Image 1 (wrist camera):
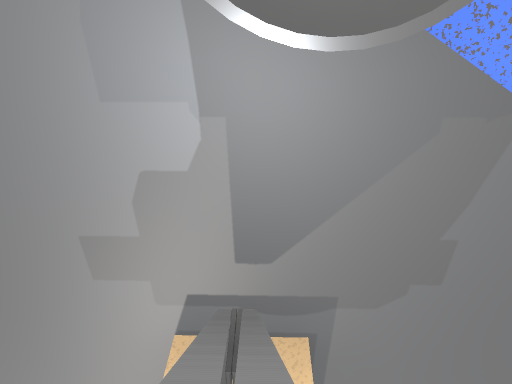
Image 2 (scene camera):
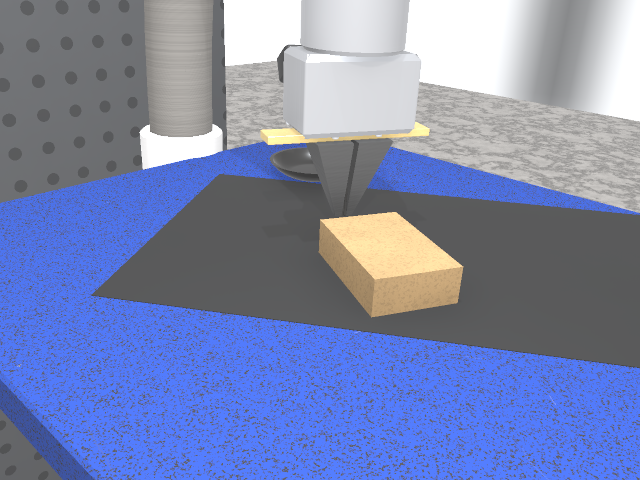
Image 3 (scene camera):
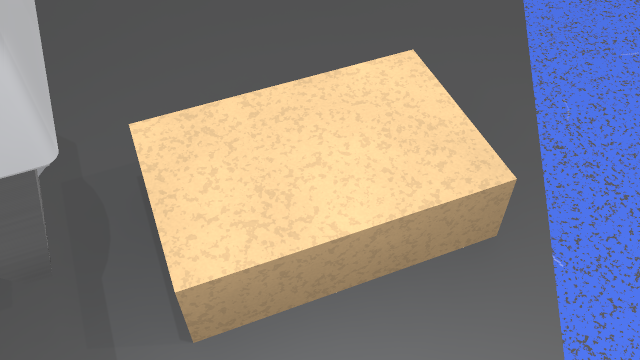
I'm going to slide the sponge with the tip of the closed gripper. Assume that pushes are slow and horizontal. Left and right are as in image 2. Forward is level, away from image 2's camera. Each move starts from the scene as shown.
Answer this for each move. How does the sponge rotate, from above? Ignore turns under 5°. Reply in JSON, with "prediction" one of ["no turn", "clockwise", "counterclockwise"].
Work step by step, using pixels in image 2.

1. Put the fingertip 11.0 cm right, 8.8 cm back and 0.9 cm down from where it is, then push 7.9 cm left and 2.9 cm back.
Center of mass: (384, 258)
Path: (510, 283) to (398, 301)
Looking along the push, its line passes 4.2 cm left of the center of mass.
Pushing on the left turns it clockwise.
Answer: {"prediction": "clockwise"}

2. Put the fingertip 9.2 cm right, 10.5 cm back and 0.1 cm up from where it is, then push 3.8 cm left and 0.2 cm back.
Center of mass: (384, 258)
Path: (492, 281) to (433, 280)
Looking along the push, its line passes 3.4 cm left of the center of mass.
Pushing on the left turns it clockwise.
Answer: {"prediction": "clockwise"}

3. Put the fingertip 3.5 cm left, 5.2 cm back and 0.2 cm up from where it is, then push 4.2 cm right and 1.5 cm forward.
Center of mass: (384, 258)
Path: (296, 238) to (353, 232)
Looking along the push, its line passes 4.2 cm left of the center of mass.
Pushing on the left turns it clockwise.
Answer: {"prediction": "clockwise"}

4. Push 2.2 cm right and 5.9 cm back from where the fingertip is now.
Center of mass: (384, 258)
Path: (342, 214) to (375, 247)
Looking along the push, its line passes 0.1 cm left of the center of mass.
That leaves almost no lever to turn it.
Answer: {"prediction": "no turn"}

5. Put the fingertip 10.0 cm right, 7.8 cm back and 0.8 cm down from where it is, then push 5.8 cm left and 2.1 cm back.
Center of mass: (384, 258)
Path: (491, 274) to (411, 286)
Looking along the push, its line passes 2.8 cm left of the center of mass.
Pushing on the left turns it clockwise.
Answer: {"prediction": "clockwise"}
